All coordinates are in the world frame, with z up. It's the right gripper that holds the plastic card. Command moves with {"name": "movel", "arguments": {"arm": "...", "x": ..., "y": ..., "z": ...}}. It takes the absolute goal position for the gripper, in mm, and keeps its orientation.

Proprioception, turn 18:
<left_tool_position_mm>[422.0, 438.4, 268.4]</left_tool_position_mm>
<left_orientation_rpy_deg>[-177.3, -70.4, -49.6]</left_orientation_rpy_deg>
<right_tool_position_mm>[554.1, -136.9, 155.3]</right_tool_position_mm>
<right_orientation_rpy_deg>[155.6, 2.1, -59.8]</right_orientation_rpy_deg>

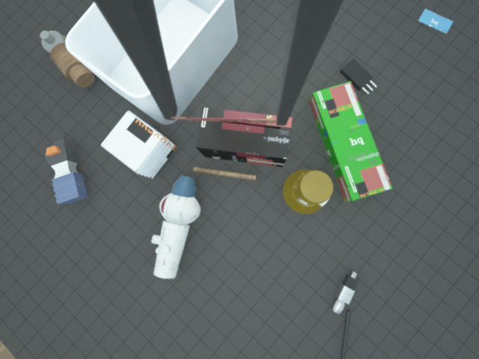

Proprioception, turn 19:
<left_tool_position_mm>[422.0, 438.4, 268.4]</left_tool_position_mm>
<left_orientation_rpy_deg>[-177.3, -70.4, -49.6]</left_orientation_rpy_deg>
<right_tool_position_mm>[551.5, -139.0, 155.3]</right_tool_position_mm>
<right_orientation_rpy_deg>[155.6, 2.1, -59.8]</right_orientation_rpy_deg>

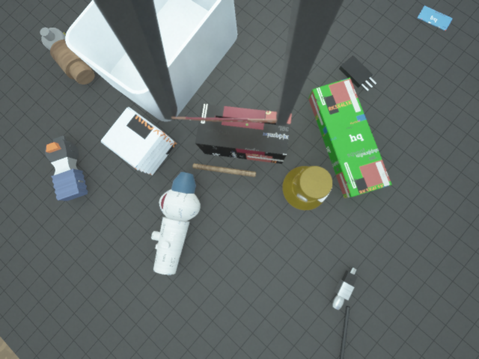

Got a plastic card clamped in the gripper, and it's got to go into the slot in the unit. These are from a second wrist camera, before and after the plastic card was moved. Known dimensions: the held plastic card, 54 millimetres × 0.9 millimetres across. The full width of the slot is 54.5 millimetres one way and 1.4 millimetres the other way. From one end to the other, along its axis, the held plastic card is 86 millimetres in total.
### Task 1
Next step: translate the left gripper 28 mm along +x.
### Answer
{"name": "movel", "arguments": {"arm": "left", "x": 450.0, "y": 438.4, "z": 268.4}}
